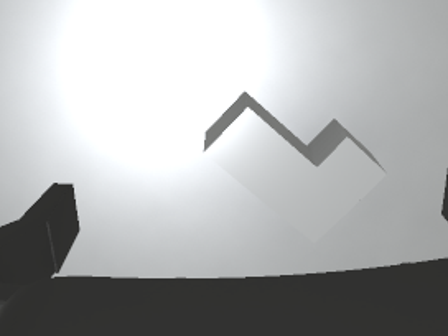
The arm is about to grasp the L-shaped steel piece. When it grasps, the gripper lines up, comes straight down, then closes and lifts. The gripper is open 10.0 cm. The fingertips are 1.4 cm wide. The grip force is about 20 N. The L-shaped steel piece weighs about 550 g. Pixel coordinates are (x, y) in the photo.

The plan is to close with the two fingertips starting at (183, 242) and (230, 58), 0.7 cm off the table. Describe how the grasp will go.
It slips out as the fingers close.
